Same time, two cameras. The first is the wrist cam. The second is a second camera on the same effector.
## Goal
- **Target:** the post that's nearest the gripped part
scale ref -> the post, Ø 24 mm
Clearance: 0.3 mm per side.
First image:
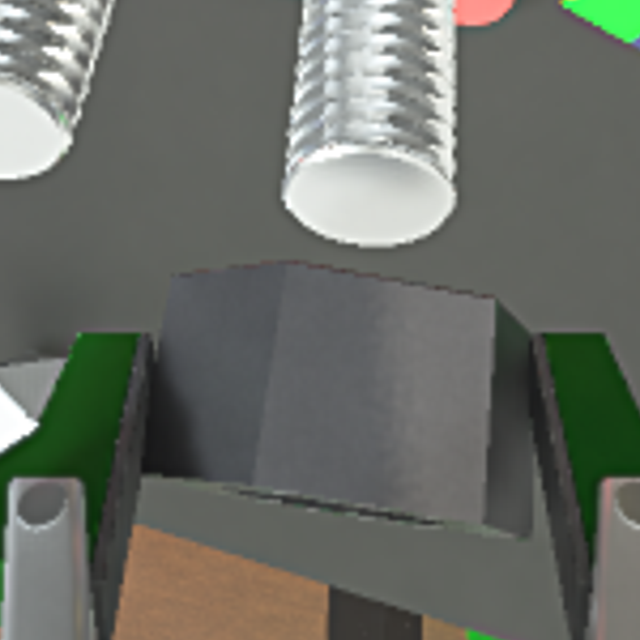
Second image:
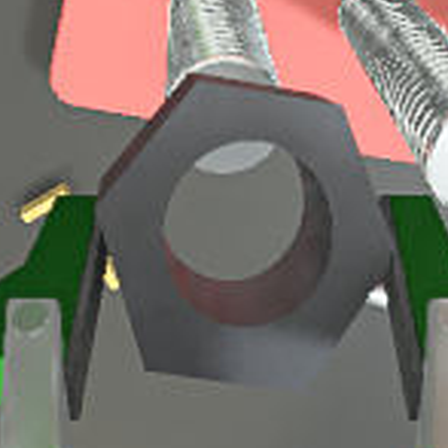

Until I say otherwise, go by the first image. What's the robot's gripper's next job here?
Tilt the gripped part's back end 4 degrees to the right and 18 degrees nearer to the camera, pivoting on its leading end. Shift the gripped part 6.2 mm further from the camera. Then push it straight on.
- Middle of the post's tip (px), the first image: [367, 201]
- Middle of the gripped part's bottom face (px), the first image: [358, 307]
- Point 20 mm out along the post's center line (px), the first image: [359, 349]
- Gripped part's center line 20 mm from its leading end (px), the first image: [334, 503]
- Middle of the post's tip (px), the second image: [225, 116]
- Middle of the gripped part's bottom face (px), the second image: [231, 200]
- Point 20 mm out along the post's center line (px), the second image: [230, 170]
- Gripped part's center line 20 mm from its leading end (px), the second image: [248, 231]
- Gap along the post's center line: 18.1 mm
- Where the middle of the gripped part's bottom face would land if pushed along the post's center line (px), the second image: [226, 148]
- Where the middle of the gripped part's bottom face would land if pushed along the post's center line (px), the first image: [366, 174]
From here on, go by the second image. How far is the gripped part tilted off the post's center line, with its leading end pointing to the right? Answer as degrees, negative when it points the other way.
-6
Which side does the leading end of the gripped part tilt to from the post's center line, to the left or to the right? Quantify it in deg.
Left, 6 degrees
